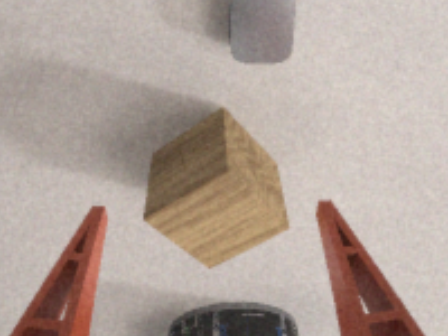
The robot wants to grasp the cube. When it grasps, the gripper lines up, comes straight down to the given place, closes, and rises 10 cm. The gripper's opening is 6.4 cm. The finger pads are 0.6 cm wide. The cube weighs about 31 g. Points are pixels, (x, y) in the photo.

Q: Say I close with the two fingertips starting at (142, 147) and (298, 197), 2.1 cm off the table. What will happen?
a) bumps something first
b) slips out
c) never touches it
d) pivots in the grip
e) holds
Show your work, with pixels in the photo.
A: Way in: clear.
The fingers overlap it by 1.7 cm from their tips.
Width at the pads: 4.2 cm
Once gripped, the pads press on it about 15° from head-on.
Weight: about 31 g
Center of mass: (216, 189), 1.1 cm horizontally from the middle of where it's gripped
The pads can hold that.
Answer: e
